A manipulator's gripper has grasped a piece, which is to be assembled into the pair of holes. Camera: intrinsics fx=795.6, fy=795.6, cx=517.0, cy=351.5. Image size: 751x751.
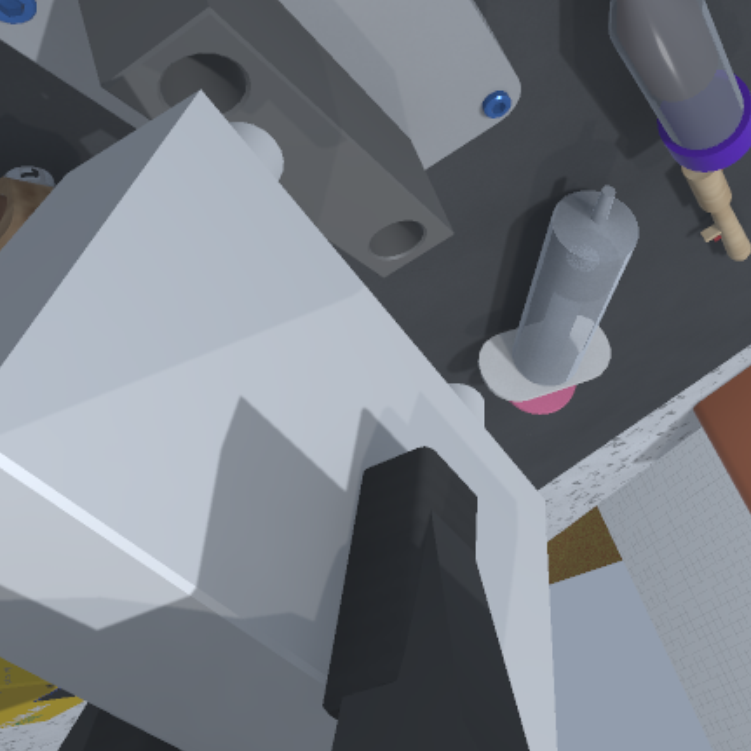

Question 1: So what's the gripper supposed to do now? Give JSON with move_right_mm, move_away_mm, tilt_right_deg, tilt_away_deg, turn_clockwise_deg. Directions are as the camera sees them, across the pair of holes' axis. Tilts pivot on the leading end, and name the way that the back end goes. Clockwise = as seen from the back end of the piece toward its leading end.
{"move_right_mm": -0.1, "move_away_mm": 0.0, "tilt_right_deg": 20, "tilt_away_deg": 26, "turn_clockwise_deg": 1}

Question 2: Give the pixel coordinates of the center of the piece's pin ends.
(364, 293)

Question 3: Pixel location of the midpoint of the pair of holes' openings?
(318, 179)

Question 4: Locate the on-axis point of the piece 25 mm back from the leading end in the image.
(331, 442)

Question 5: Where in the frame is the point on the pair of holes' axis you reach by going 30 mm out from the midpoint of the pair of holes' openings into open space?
(392, 368)

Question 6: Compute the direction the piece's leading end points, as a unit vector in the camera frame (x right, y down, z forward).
[-0.01, -0.65, 0.76]

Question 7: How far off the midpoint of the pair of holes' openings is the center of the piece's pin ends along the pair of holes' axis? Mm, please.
19 mm

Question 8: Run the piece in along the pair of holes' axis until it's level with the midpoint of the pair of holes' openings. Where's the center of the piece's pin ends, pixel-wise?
(319, 178)

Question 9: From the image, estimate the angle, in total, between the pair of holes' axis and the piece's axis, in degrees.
32.2

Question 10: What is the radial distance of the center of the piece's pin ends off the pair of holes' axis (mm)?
0
